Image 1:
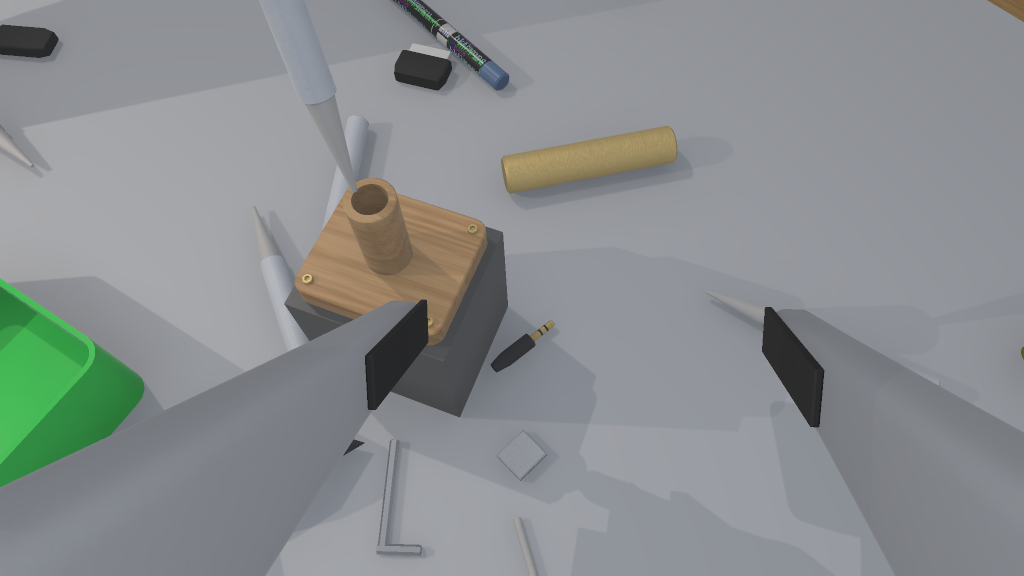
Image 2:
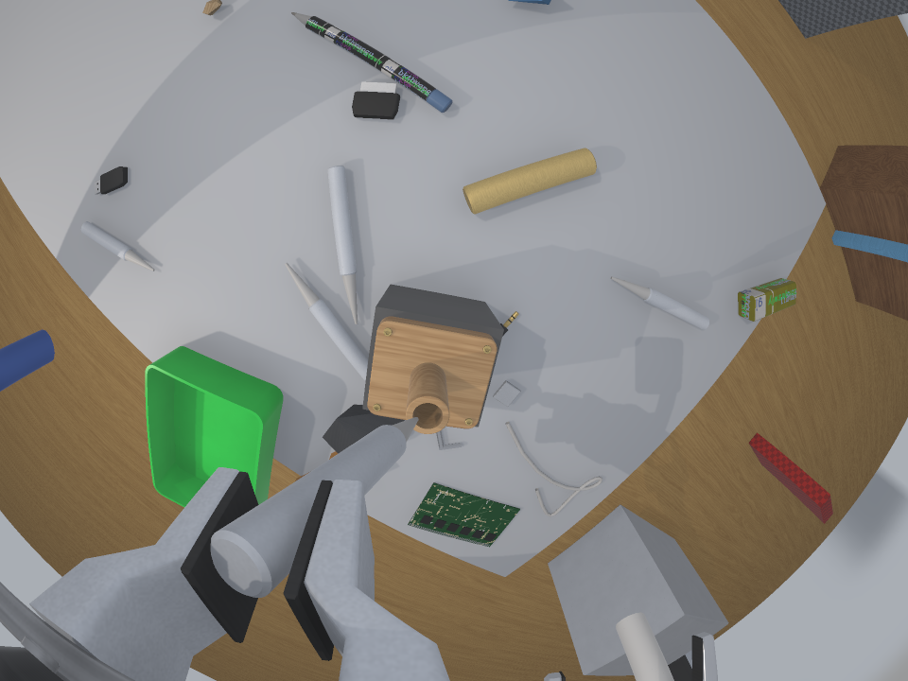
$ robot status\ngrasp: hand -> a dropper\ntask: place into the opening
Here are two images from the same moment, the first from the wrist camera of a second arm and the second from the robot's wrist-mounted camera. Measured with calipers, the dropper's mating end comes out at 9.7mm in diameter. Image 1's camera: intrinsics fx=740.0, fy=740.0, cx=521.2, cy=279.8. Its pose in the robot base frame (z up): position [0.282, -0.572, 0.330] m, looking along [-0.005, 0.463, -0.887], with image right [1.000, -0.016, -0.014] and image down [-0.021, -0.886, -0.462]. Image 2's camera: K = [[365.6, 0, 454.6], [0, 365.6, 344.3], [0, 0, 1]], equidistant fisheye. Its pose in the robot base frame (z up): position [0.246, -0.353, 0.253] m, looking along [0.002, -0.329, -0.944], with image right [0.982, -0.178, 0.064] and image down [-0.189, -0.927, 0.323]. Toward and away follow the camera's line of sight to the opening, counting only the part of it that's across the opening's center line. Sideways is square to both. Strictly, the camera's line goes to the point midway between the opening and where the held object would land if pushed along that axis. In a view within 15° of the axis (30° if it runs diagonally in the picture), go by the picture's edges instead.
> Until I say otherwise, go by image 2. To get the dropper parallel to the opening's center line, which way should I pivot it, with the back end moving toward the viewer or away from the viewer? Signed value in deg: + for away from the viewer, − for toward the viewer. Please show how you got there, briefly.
Tip at [416, 419]
50 mm back along its center line: [373, 455]
If it were straight, that would be at [411, 502]
The difference has a component of 38.2 px toward the viewer
At about 2.59 px/mm, that's 38.2 / 2.59 = 14.7 mm
Its back end leans asin(14.7 / 50) = 17° that way, so its tip points away from the viewer
Answer: 17
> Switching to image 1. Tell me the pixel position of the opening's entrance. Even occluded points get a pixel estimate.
[369, 199]
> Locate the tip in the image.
[354, 190]
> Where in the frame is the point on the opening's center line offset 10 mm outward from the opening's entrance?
[363, 182]
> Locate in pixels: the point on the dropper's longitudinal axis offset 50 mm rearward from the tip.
[302, 53]
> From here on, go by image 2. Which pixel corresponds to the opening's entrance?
[427, 416]
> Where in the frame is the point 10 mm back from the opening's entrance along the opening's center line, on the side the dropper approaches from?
[427, 428]
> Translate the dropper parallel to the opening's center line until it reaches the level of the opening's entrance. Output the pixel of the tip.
[416, 415]
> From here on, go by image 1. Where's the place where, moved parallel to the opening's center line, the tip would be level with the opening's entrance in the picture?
[356, 196]
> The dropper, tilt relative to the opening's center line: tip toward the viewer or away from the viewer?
Toward
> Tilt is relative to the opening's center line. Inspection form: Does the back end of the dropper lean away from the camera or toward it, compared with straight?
The back end leans 22° away from the camera.
